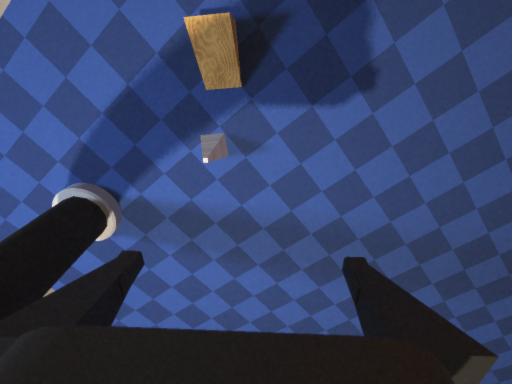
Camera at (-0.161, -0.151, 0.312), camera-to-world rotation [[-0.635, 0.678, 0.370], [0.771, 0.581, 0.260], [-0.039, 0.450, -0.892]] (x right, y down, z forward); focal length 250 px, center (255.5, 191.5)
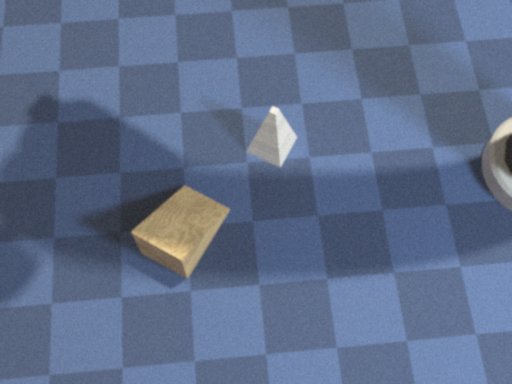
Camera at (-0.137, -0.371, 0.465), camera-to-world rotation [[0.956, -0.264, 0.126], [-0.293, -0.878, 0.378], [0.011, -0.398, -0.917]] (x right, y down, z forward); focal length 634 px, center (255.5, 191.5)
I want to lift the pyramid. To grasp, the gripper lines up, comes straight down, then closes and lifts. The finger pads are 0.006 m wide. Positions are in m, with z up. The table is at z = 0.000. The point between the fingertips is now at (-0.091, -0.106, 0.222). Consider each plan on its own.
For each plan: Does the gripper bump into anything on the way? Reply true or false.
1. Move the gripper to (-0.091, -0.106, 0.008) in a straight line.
true
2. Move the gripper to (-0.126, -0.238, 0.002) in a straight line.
true
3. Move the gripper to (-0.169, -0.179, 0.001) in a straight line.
true
